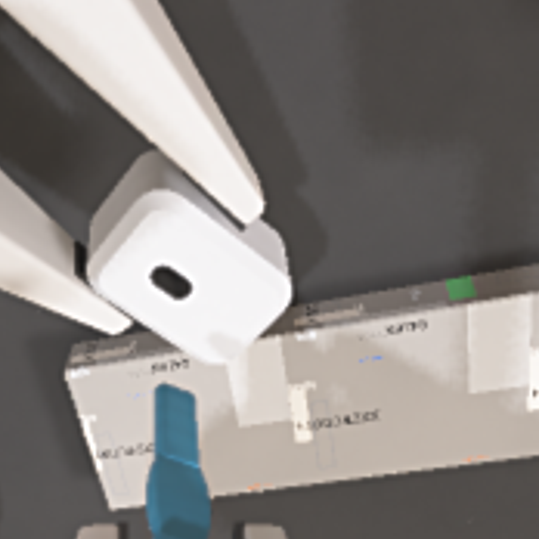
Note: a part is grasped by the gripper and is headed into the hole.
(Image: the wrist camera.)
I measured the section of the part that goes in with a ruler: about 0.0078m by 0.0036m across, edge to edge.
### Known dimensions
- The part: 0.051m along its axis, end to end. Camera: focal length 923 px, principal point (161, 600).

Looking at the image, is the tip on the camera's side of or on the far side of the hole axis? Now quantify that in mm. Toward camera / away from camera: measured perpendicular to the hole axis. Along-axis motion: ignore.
1.9 mm to the camera's side

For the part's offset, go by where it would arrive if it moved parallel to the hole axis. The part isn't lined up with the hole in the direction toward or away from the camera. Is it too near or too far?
Too near

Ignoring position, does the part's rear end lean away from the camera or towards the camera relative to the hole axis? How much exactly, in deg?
0°

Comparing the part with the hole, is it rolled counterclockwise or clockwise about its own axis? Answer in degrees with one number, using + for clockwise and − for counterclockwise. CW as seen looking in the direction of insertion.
-13

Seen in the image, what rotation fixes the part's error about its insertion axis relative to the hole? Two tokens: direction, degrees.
clockwise 13

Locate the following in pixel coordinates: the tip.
(174, 394)

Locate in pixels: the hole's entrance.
(171, 282)

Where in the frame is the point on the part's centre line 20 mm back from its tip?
(177, 476)

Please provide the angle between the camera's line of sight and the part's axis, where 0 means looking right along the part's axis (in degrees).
39

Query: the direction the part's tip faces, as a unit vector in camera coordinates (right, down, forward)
[-0.01, -0.78, 0.63]

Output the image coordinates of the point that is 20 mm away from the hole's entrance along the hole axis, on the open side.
(173, 344)

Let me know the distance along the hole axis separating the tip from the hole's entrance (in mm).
36.9

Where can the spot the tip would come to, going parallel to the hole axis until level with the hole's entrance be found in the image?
(171, 273)

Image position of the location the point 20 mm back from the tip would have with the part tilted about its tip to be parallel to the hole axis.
(177, 476)

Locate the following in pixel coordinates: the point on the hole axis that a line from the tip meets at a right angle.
(175, 403)
